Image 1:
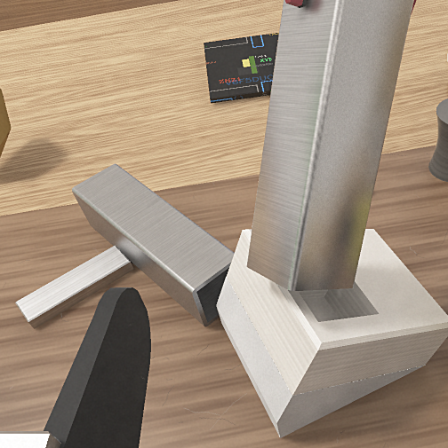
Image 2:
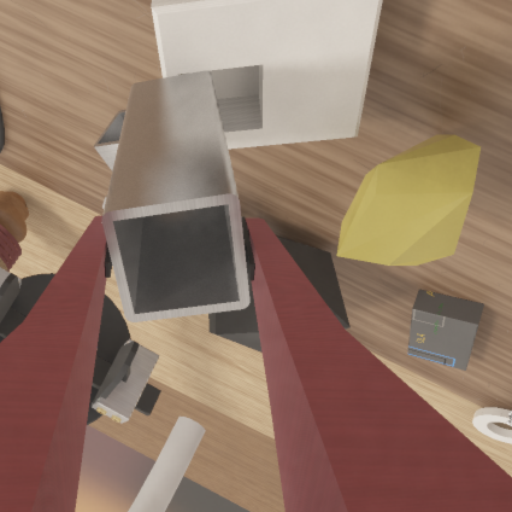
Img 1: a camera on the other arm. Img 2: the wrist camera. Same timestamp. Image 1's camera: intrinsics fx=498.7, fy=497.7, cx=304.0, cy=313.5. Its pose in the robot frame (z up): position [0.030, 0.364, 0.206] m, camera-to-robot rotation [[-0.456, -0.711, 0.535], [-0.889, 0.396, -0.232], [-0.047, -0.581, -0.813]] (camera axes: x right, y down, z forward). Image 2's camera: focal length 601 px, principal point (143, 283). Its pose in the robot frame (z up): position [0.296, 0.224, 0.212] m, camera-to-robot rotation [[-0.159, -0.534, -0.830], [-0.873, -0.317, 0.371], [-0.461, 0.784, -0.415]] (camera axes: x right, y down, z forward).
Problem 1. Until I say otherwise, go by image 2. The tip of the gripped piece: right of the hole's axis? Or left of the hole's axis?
left
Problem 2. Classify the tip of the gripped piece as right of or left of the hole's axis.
left
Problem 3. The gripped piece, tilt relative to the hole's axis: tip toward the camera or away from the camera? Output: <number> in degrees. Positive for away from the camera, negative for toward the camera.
25
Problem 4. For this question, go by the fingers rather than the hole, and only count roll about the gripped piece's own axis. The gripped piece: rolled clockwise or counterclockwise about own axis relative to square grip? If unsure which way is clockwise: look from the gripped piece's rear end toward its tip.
counterclockwise
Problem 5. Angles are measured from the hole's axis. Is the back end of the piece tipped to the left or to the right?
right
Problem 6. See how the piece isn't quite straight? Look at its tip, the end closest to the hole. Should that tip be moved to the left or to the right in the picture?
Right
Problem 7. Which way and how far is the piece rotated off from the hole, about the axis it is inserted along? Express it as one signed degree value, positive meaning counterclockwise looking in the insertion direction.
+2°
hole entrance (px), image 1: (330, 290)
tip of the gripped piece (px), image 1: (299, 276)
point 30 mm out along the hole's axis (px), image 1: (362, 230)
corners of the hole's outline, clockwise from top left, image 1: (282, 267), (341, 264), (379, 313), (318, 322)
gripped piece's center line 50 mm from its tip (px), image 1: (324, 136)
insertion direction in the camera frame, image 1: [-0.35, 0.70, 0.63]
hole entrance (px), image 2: (222, 102)
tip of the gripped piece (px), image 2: (176, 117)
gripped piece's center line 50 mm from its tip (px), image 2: (177, 167)
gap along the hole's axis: 7.2 mm
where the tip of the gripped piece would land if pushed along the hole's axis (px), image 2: (176, 104)
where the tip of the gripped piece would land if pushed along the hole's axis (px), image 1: (293, 290)
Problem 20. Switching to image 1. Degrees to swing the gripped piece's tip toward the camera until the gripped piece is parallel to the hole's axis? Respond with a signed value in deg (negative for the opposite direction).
-20
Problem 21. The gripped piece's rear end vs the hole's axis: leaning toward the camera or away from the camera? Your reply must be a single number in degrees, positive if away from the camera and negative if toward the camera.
20
